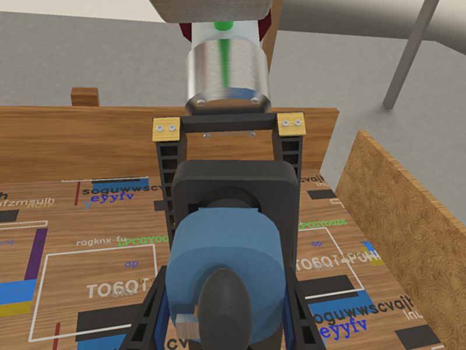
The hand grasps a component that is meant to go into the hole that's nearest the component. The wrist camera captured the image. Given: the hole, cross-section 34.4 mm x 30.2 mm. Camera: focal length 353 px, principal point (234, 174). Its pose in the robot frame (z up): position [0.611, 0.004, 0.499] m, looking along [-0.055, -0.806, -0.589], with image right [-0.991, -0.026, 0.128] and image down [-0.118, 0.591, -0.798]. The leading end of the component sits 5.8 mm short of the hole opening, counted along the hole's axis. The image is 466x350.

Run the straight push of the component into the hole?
Yes. It's lined up and straight, so guide it straight in.

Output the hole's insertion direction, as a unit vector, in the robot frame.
[0.00, -1.00, -0.08]

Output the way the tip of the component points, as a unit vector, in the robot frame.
[0.00, -1.00, -0.08]

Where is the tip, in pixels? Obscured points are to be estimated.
(229, 221)

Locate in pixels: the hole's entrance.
(229, 213)

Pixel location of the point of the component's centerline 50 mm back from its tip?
(225, 316)

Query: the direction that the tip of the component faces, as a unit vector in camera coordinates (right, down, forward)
[0.01, -0.52, 0.85]

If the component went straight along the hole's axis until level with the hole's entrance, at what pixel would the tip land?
(229, 213)

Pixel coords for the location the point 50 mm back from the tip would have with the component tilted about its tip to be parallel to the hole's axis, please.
(225, 316)

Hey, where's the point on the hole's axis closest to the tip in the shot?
(229, 221)
